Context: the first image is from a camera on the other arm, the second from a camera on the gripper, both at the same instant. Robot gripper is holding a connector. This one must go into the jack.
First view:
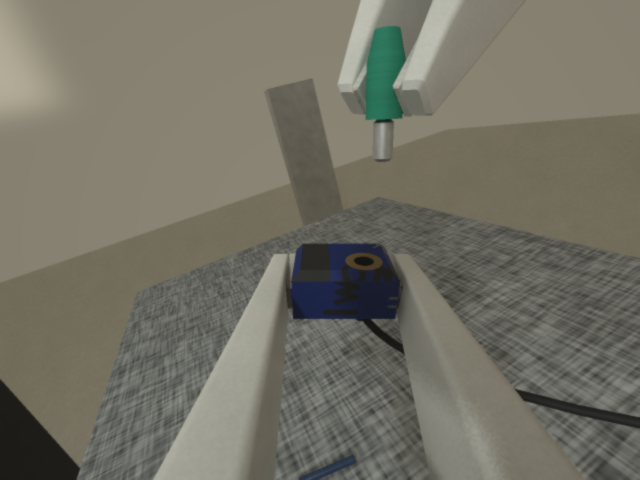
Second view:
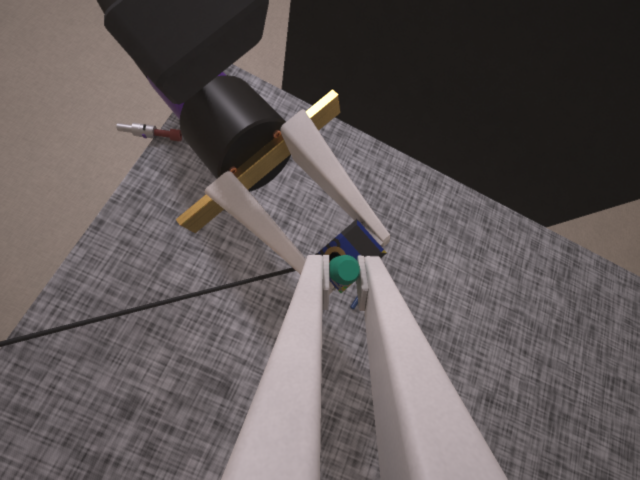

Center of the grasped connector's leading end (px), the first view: (382, 161)
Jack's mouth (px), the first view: (363, 261)
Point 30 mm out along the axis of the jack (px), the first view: (370, 162)
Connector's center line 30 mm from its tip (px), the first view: (387, 36)
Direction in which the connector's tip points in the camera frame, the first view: [0.04, 0.93, 0.37]
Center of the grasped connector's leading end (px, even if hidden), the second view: (337, 269)
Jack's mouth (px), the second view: (335, 257)
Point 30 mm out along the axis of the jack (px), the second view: (338, 255)
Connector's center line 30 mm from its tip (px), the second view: (347, 270)
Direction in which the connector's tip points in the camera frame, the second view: [-0.05, 0.09, 1.00]
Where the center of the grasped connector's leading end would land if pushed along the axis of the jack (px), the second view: (334, 269)
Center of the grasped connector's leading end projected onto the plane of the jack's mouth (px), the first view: (374, 255)

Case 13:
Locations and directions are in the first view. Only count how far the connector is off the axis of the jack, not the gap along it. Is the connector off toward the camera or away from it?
away

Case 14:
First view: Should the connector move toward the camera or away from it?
toward

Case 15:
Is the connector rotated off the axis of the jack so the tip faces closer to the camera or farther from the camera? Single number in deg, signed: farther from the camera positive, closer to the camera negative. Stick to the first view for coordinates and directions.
-1.9

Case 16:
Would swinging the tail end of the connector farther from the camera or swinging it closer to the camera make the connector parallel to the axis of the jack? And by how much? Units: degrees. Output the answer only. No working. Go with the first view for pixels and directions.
Closer, 1.9°
